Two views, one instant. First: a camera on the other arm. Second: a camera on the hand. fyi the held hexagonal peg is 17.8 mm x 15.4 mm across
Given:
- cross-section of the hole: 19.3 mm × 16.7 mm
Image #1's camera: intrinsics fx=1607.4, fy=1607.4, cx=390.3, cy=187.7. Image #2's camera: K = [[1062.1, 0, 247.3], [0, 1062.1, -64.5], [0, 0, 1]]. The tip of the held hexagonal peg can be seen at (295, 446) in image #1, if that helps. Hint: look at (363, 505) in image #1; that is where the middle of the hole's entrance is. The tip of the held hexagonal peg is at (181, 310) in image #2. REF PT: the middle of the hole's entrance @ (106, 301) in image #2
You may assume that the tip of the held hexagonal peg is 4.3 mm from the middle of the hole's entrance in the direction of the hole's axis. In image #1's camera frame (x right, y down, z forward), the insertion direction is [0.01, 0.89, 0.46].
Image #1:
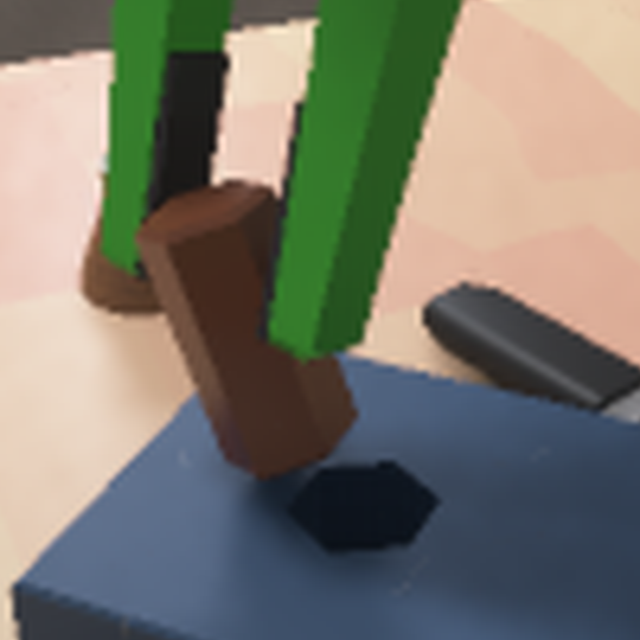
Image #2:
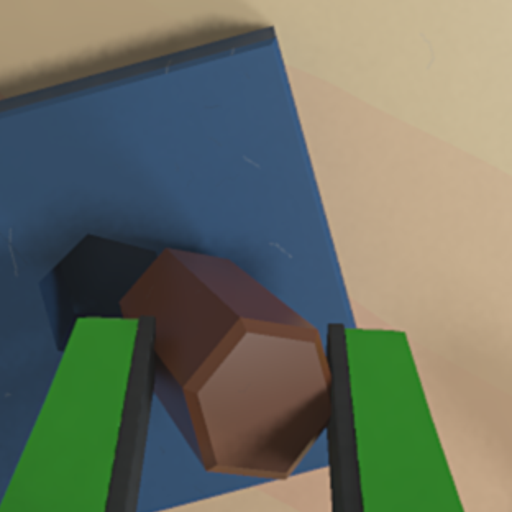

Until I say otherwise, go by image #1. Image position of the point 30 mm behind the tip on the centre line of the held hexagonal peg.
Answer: (211, 232)

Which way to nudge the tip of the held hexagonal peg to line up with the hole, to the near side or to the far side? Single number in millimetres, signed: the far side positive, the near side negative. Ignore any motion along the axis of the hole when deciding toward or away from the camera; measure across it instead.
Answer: -6.9

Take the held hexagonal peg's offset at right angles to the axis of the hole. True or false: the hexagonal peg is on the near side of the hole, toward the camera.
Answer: False

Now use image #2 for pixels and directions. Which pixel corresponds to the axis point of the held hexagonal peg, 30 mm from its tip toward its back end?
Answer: (255, 390)

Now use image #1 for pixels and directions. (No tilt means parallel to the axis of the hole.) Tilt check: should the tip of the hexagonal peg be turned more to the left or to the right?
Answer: left

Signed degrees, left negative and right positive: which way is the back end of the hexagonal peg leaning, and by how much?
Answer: -17°

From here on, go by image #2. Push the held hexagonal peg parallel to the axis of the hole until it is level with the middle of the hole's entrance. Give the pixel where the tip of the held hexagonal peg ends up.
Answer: (184, 297)

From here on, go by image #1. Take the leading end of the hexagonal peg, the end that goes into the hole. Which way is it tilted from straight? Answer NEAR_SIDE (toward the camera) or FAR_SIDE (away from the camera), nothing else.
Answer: NEAR_SIDE

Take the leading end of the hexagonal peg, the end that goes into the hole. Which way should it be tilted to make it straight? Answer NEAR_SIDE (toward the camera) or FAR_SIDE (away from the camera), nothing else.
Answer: FAR_SIDE

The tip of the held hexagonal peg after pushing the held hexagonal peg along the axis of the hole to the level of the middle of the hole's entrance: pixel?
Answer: (296, 474)

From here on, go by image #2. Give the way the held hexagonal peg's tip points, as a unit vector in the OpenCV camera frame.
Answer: [-0.32, 0.05, 0.95]

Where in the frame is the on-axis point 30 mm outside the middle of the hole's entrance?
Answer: (67, 404)

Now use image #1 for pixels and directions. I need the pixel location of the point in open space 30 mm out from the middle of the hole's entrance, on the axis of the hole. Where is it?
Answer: (357, 295)
